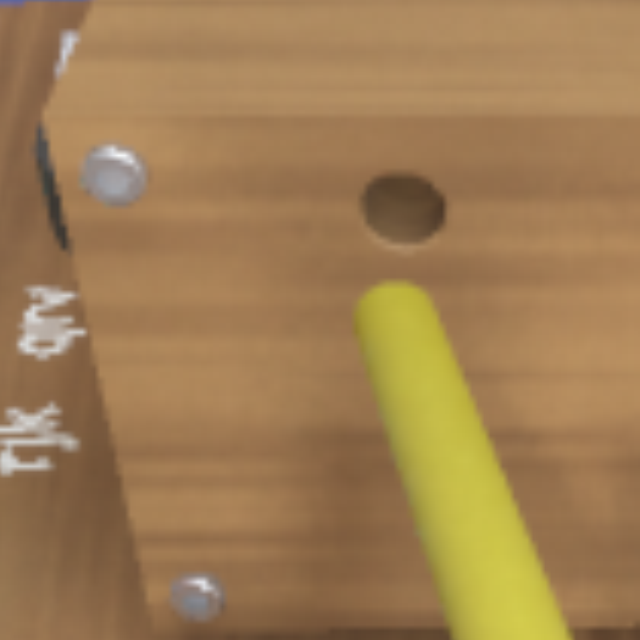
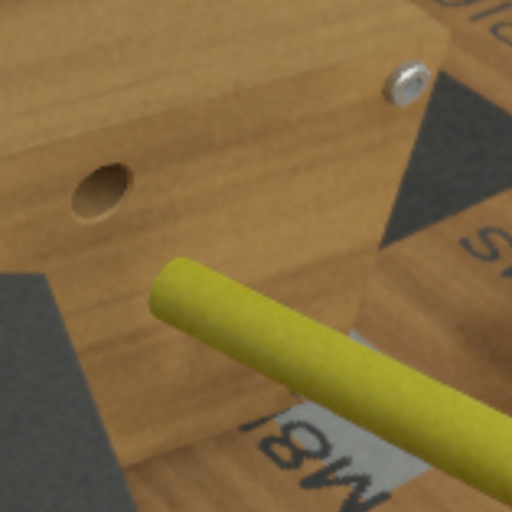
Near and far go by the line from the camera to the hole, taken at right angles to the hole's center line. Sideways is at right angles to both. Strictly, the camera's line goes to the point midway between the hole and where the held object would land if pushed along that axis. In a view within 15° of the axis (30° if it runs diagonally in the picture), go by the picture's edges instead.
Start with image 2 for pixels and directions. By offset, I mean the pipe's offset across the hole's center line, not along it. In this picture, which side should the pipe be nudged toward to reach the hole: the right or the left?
It should be nudged toward the right.
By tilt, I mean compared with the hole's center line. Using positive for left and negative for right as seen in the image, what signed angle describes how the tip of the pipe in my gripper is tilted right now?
17°
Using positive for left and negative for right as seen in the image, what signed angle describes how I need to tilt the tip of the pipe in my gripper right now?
-17°
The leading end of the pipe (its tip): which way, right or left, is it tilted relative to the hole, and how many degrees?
Left, 17°
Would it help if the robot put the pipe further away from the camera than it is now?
No
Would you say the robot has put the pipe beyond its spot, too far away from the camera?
Yes
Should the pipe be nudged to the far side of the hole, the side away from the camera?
No
